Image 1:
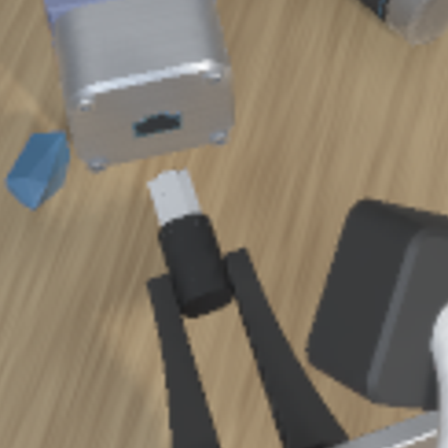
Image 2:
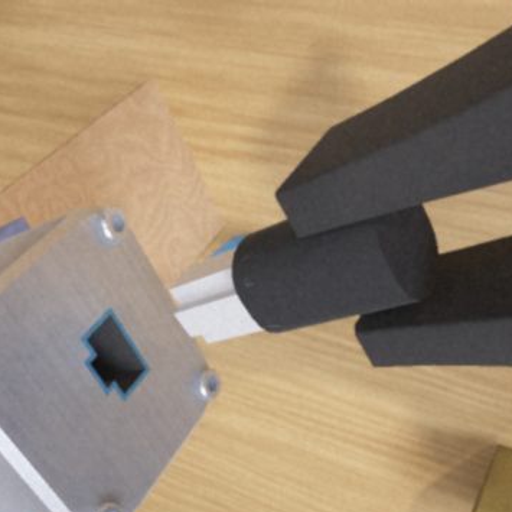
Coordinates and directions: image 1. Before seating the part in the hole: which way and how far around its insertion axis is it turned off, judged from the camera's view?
counterclockwise 3°

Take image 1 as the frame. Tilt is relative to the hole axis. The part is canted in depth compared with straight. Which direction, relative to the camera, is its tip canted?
Away from the camera

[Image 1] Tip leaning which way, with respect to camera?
Away from the camera.

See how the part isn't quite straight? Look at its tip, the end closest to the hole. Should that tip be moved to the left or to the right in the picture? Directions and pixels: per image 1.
Right

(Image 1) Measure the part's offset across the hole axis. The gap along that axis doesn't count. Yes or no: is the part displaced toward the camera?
No

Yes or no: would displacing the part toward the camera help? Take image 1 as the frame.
Yes
